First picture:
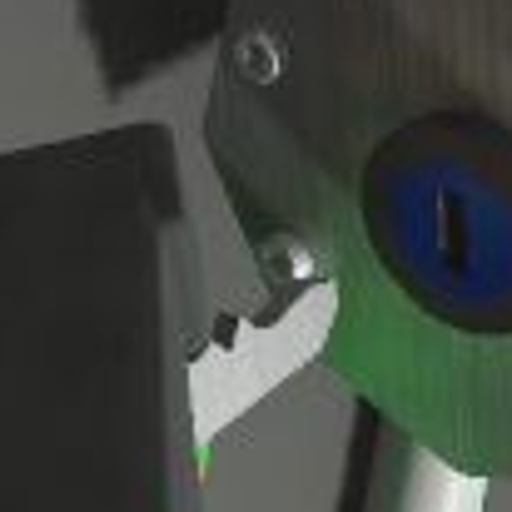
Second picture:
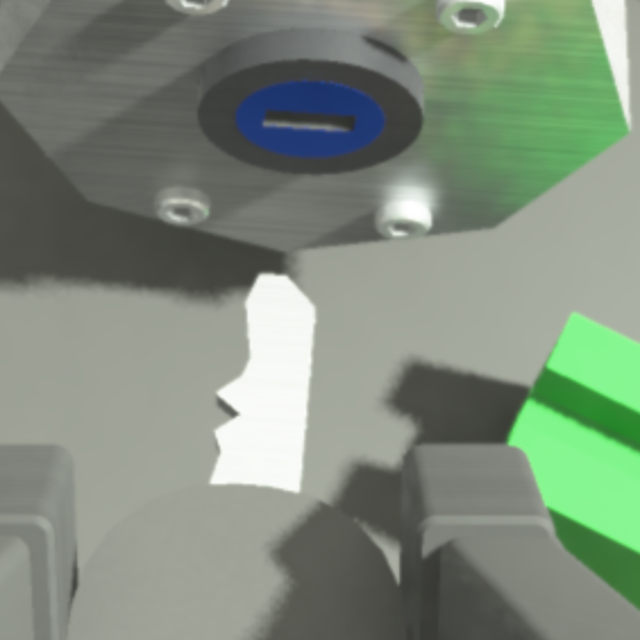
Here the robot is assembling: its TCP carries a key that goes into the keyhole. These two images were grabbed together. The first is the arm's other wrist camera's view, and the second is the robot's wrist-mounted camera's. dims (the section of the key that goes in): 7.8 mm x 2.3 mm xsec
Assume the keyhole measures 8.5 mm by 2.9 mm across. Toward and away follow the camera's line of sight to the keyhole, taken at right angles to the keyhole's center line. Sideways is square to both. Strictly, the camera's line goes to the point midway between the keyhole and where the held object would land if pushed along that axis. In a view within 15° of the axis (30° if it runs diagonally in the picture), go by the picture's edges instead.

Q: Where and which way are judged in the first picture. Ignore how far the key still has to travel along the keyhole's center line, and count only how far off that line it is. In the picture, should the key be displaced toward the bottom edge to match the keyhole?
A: Yes
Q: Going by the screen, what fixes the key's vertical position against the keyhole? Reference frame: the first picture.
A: Bring it lower
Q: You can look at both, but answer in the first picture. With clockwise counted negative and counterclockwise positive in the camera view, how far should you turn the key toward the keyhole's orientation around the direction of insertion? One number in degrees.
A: -4°
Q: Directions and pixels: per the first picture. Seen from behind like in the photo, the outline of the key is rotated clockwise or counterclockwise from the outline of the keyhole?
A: counterclockwise
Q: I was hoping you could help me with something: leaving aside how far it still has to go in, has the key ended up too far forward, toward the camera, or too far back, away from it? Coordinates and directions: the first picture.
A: forward
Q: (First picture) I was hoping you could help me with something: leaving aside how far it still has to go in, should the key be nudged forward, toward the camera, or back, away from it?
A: back
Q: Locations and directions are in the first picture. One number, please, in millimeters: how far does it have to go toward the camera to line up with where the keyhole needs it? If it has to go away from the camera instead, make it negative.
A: -2 mm
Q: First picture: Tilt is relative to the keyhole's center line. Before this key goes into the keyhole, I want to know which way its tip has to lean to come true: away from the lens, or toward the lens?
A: Toward the lens
